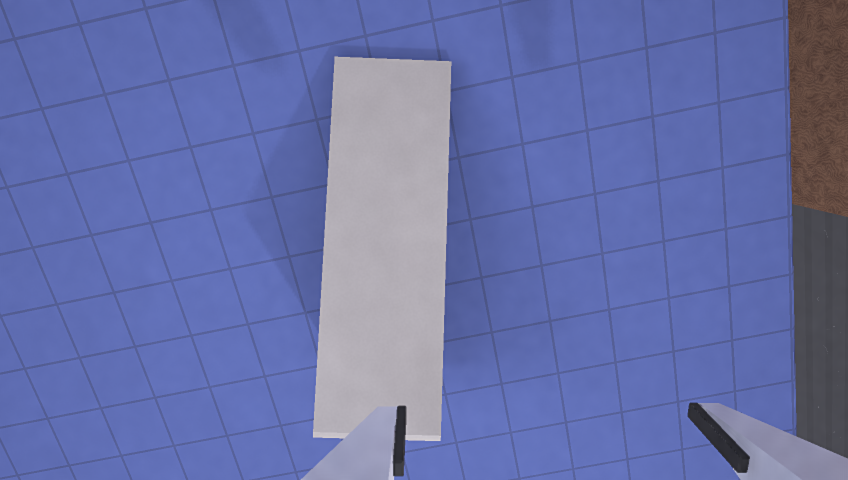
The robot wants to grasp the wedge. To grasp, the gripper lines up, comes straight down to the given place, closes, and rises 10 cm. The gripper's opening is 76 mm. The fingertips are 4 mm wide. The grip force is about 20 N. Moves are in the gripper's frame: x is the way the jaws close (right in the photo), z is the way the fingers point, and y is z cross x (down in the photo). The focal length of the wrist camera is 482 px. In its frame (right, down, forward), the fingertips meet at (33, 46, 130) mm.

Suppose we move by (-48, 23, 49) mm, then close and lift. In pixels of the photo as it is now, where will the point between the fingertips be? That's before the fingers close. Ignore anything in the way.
(386, 388)

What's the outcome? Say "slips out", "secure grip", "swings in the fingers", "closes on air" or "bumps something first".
secure grip

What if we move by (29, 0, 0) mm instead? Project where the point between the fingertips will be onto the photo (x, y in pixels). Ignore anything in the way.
(654, 409)

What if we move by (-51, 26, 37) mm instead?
(375, 413)

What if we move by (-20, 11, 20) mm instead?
(465, 404)

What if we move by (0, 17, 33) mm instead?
(519, 397)
